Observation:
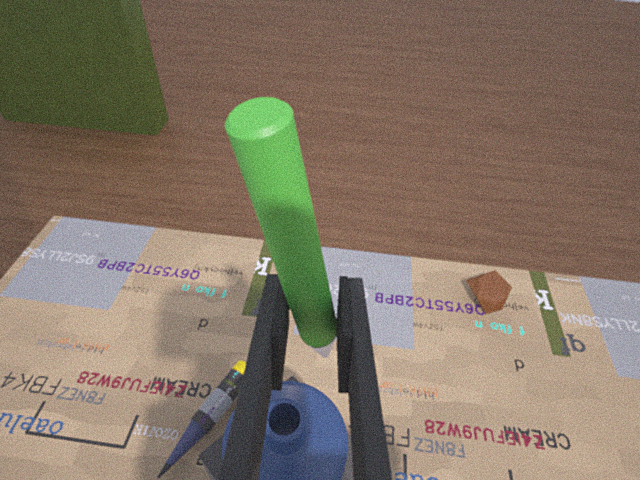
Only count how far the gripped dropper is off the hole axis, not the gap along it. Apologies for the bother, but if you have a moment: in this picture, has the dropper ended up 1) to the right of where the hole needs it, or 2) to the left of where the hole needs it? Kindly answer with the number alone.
1
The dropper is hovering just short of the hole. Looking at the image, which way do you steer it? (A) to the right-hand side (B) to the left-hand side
B
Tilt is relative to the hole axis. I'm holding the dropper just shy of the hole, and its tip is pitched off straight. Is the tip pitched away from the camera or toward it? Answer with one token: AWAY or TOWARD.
AWAY
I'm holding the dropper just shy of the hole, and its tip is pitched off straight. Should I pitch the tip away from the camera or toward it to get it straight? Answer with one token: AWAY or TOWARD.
TOWARD
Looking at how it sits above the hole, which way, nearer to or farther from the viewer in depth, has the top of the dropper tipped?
Toward the viewer
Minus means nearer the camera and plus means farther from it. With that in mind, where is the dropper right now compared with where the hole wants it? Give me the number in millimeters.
-2.9 mm
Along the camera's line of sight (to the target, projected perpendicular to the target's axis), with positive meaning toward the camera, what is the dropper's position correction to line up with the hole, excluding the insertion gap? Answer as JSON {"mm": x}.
{"mm": -2.9}
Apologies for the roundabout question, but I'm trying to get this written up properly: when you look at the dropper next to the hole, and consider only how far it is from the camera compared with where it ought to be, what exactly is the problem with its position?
It's too close to the camera
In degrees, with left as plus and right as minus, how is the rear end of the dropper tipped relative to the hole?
+10°
